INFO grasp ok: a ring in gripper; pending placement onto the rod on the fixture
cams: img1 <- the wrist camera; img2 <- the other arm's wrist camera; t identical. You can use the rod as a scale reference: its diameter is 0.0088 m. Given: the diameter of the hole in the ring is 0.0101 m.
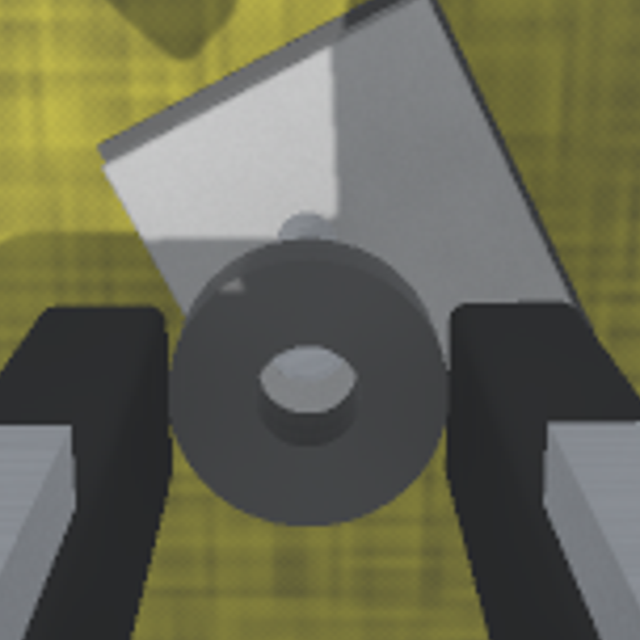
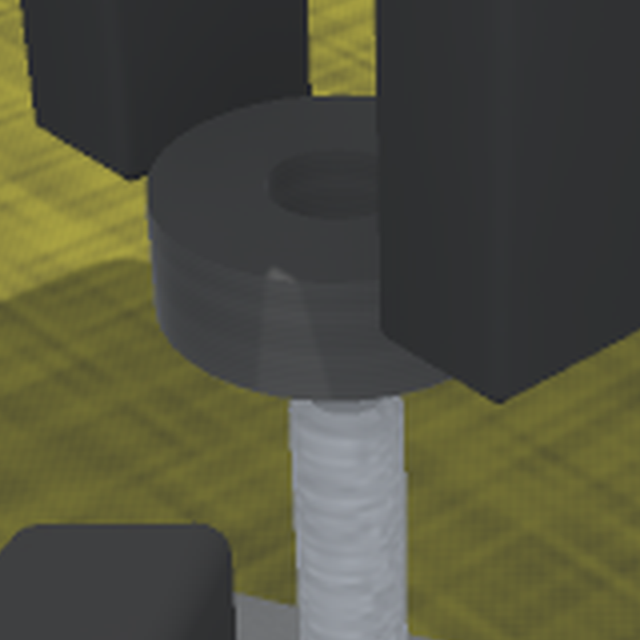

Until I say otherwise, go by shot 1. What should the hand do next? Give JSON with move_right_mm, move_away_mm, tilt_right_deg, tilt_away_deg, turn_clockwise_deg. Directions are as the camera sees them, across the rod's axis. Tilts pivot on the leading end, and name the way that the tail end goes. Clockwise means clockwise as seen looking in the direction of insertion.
{"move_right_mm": 0.0, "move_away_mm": 0.3, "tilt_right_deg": 0, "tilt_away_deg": 0, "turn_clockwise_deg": 0}

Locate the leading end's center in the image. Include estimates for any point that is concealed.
[307, 366]

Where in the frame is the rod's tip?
[307, 346]

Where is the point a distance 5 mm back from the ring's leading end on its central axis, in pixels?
[307, 382]

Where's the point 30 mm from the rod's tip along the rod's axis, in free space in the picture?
[308, 445]

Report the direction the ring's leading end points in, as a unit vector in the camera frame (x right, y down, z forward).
[0.02, -0.30, 0.95]

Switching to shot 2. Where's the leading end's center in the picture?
[339, 300]

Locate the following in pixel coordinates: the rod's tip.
[346, 392]

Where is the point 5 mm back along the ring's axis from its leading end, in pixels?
[337, 241]

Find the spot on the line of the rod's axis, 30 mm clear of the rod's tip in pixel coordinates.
[334, 24]

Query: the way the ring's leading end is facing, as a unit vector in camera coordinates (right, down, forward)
[-0.02, 0.77, 0.64]

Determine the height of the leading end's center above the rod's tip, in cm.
0.8

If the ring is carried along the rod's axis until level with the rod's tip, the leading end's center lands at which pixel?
[342, 394]

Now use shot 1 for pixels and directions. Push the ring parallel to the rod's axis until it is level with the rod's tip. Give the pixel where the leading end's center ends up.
[307, 343]
